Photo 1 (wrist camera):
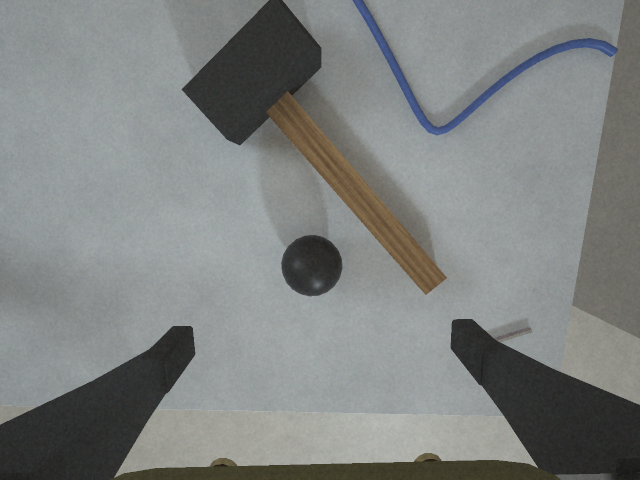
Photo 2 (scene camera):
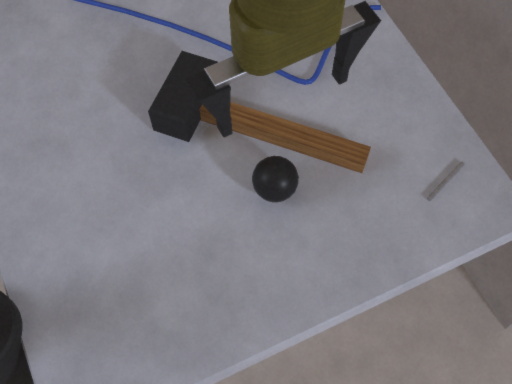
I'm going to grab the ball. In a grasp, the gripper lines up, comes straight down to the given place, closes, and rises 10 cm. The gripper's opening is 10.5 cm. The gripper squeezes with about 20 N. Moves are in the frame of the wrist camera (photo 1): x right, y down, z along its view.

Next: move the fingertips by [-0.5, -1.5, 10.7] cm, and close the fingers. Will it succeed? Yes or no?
No

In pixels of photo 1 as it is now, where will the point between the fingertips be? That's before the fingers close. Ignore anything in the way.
[314, 274]

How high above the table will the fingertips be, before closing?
4.4 cm

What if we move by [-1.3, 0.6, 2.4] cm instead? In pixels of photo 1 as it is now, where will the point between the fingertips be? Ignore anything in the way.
[295, 336]

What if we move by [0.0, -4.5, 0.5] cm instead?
[322, 228]

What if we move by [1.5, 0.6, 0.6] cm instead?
[356, 348]

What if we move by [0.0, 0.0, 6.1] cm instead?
[321, 307]
